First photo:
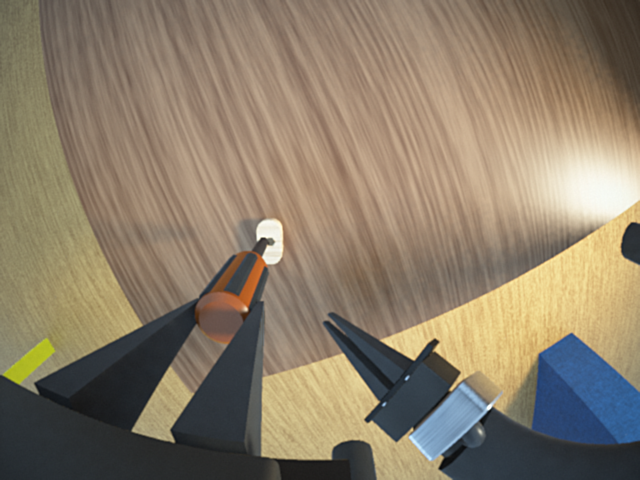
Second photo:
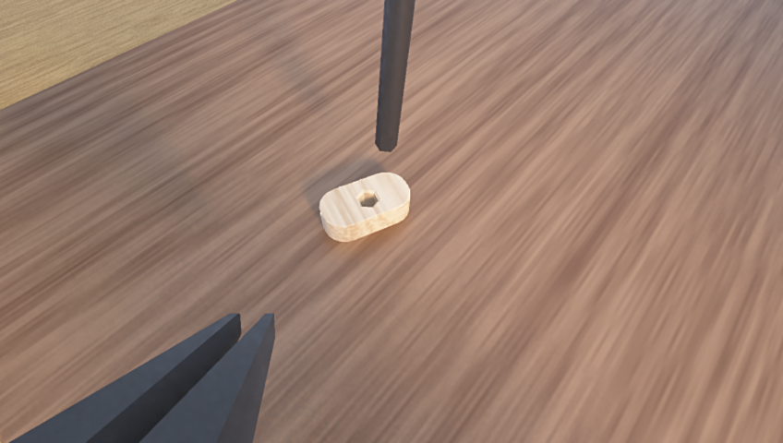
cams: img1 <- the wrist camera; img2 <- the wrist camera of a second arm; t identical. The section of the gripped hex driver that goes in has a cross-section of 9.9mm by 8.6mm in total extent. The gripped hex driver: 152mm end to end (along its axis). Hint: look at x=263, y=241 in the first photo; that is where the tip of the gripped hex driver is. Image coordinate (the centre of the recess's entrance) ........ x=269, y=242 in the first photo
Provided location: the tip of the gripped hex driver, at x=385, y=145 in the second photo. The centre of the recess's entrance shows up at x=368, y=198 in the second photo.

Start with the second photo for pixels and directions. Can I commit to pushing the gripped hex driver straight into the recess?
Not yet. Swing the gripped hex driver's back end 3° to the left and 2° away from the viewer, pivoting on its leading end. Move the gripped hex driver 9 mm to the left and 4 mm toward the viewer. Then guide it straight in.
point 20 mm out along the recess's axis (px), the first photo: x=266, y=247
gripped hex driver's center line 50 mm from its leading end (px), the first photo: x=255, y=256
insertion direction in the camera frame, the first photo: [0.00, -0.26, 0.96]
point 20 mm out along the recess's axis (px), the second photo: x=366, y=171
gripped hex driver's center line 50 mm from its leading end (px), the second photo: x=395, y=45
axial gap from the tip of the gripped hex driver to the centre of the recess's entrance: 33 mm
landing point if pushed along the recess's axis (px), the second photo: x=385, y=192
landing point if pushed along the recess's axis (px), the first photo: x=269, y=232
